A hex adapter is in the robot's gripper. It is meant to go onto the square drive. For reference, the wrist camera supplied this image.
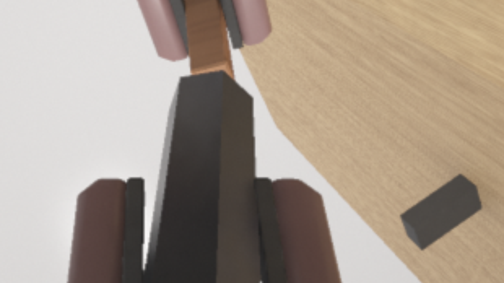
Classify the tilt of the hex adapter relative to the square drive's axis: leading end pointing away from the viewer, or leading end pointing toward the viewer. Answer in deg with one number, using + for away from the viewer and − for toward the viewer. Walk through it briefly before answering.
If it were straight, the hex adapter would be seen about 47° from end-on
It's seen about 38° from end-on
Its back end leans 47 - 38 = 9° toward the viewer, so its leading end points away from the viewer
Final answer: 9
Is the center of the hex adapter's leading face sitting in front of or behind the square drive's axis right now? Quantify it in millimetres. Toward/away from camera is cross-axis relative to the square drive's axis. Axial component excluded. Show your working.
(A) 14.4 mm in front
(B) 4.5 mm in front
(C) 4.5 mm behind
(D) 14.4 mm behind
Leading end at (210, 102), square drive at (213, 80)
Gap along the axis ≈ 9.0 mm
Pushed straight on, it lands at (205, 61)
Its miss has a component of 19.8 px toward the viewer
Scale that way ≈ 4.4 px/mm
Offset = 19.8 / 4.4 = 4.5 mm
Final answer: B
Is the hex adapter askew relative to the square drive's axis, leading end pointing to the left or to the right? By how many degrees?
Right, 6 deg
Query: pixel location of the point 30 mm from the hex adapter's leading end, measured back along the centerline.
(199, 278)
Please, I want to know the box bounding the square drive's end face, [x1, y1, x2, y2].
[192, 64, 234, 95]
